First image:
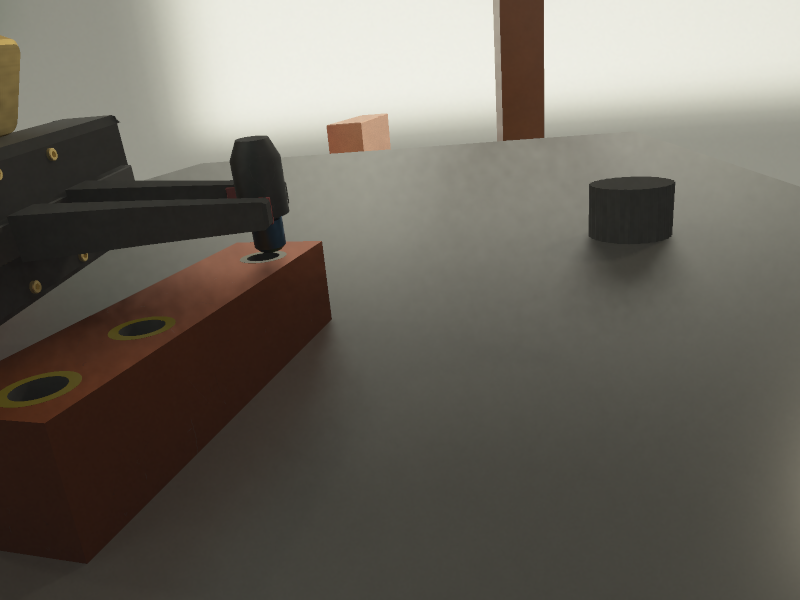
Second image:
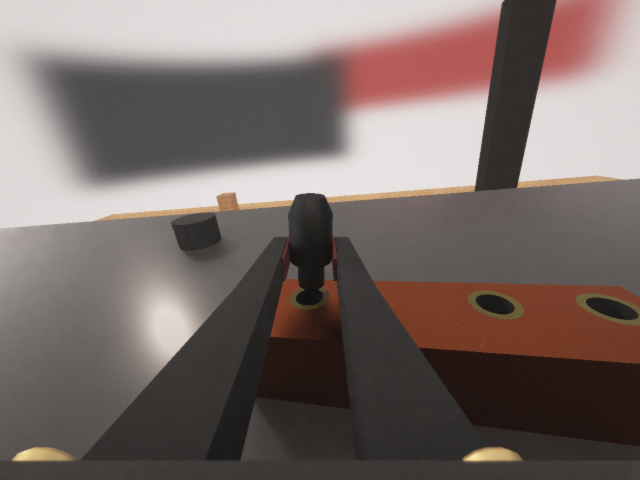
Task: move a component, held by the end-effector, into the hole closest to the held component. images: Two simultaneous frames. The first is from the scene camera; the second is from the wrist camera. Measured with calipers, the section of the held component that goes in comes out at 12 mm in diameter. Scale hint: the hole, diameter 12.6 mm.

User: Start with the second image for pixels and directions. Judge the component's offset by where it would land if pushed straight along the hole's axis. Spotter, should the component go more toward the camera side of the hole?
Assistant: Yes

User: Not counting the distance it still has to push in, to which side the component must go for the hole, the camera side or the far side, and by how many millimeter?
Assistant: To the camera side, 3.8 mm.

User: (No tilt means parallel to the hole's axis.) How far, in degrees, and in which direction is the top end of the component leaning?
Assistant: 5° to the right

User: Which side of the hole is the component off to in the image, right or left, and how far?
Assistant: Right, 1.5 mm
